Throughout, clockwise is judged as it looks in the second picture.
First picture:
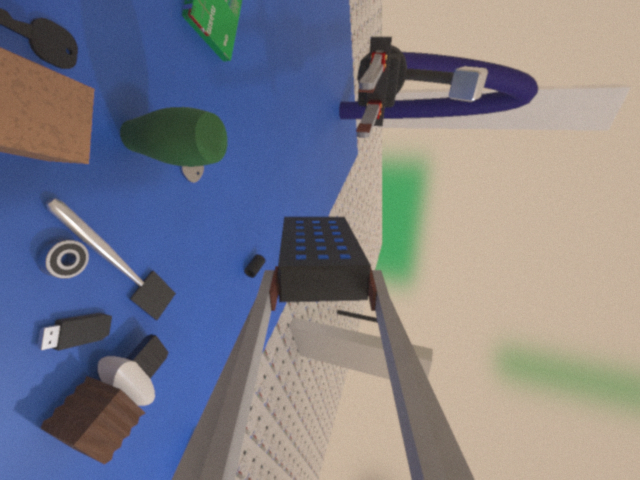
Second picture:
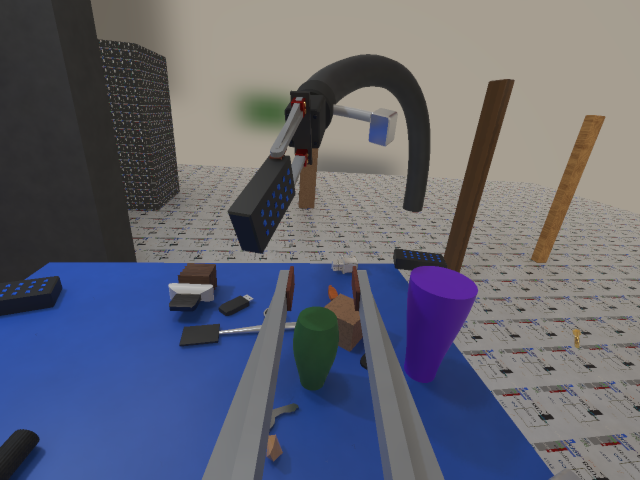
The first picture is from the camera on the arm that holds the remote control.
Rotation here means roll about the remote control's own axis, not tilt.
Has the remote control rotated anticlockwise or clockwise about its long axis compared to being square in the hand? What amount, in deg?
Anticlockwise, 1.4°
